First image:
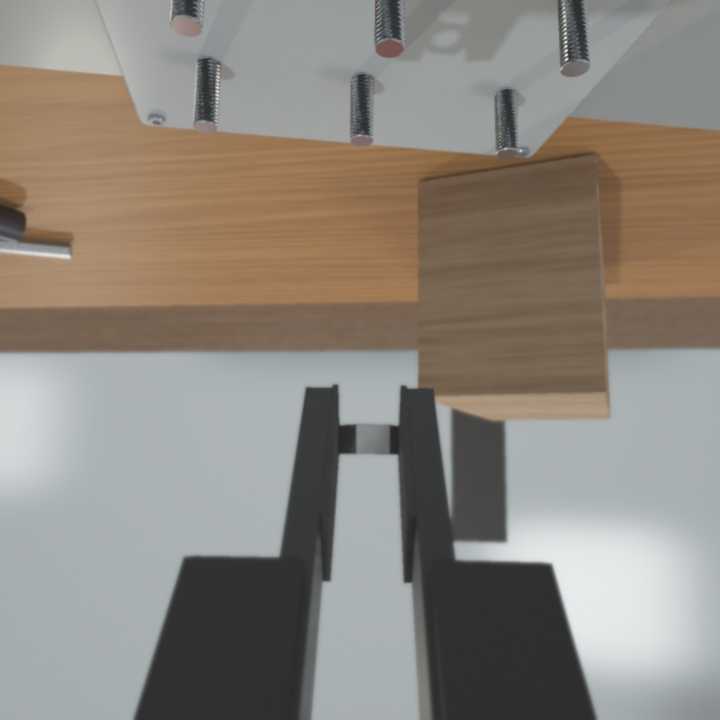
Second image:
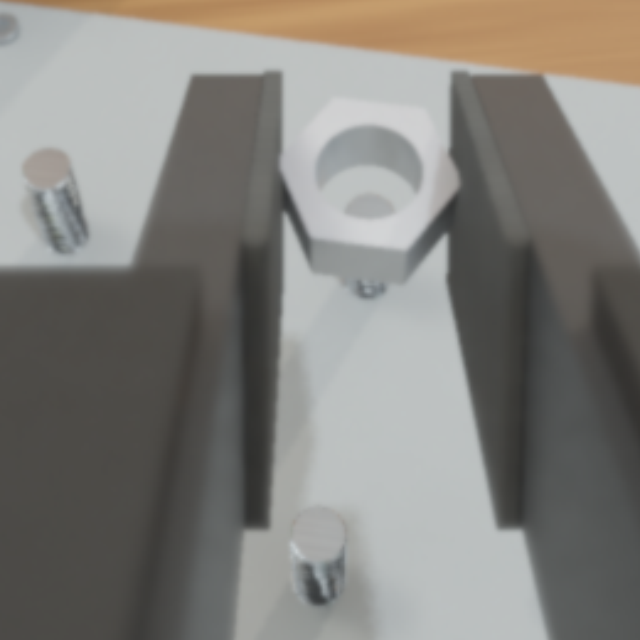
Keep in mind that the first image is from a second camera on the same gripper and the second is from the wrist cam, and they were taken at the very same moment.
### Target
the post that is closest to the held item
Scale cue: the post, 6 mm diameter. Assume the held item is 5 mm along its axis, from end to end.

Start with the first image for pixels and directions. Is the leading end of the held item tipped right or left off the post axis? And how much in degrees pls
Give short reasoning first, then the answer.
Leading end at [368, 424]
10 mm back along its center line: [368, 483]
If it were straight, that would be at [368, 483]
The difference has a component of 0.5 px right
At about 5.84 px/mm, that's 0.5 / 5.84 = 0.1 mm
Its back end leans asin(0.1 / 10) = 1° that way, so its leading end points left
Answer: Left, 1°
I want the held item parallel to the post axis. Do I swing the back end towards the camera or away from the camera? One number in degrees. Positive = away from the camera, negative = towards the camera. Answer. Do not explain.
0
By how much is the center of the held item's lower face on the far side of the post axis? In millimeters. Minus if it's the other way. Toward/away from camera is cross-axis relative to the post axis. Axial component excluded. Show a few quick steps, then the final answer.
The first image: leading end at [368, 424], post at [389, 49]
The second image: leading end at [367, 211], post at [318, 534]
Let g be the gap along the axis, d the offset away from the first image's camera, and s the offset to the right in the first image
s ≈ -3.1 mm
In the first image it looks 58.4 mm out along the axis: 0.82 g + 0.57 d + 0.01 s = 58.4
In the second image it looks 19.0 mm out along the axis: 0.28 g + 0.96 d - 0.01 s = 19.0
Solving: g = 72.2 mm, d = -1.3 mm
Answer: -1.3
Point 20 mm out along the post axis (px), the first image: [388, 146]
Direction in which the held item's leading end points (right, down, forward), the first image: [0.01, -0.99, 0.15]
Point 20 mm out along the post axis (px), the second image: [318, 468]
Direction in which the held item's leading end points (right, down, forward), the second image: [0.01, 0.57, 0.82]
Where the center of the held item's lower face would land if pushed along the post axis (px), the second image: [349, 549]
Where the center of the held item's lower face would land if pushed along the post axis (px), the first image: [373, 43]
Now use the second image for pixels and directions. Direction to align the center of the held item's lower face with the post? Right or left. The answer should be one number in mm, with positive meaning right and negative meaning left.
-3.1
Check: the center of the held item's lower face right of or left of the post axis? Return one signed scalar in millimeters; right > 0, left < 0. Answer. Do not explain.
3.1
